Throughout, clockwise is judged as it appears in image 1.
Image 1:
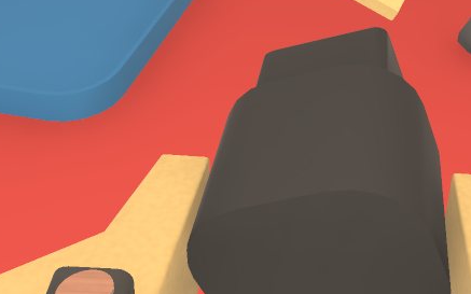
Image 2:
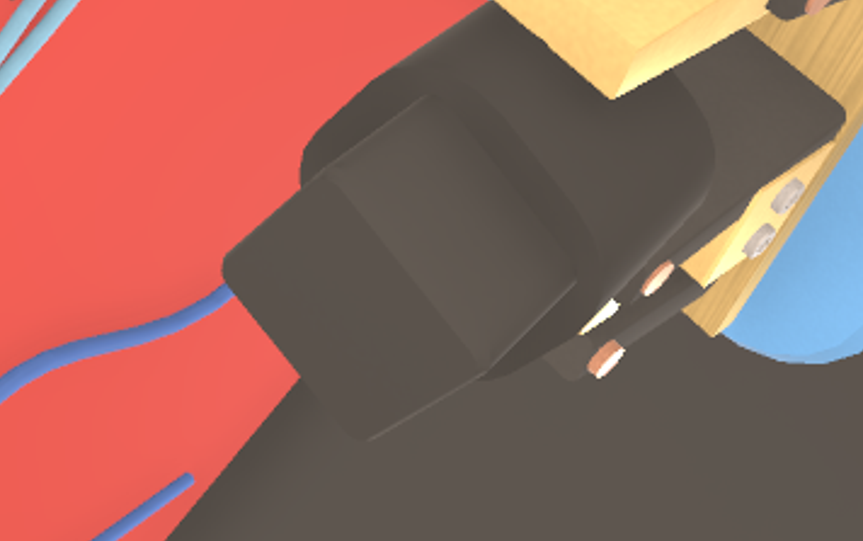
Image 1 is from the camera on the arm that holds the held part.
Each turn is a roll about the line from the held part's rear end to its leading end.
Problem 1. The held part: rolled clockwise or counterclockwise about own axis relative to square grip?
Counterclockwise
